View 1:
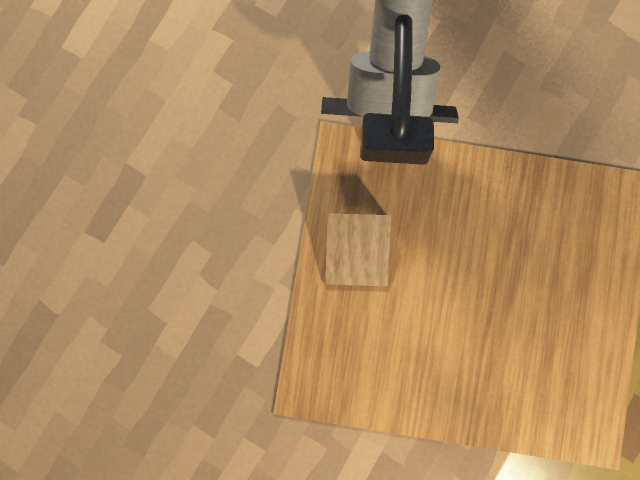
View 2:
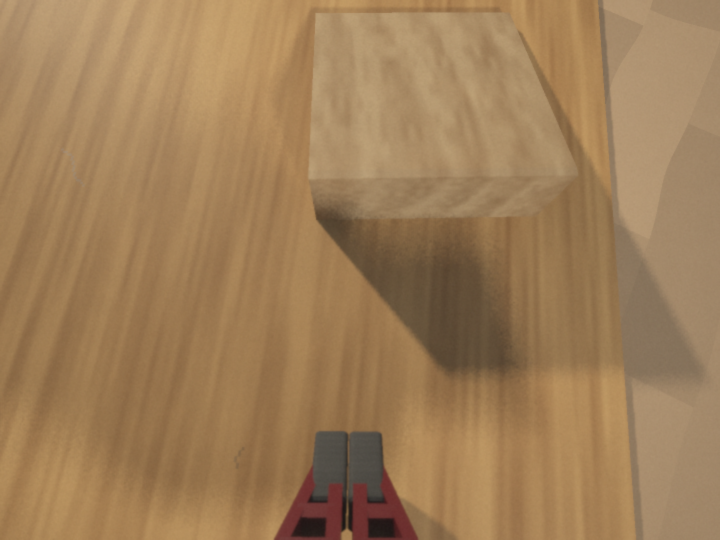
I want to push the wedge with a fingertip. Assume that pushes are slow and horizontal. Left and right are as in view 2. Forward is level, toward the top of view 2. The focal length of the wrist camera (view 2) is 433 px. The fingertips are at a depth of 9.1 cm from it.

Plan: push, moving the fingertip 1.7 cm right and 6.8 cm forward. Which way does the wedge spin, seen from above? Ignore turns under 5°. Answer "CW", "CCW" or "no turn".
no turn
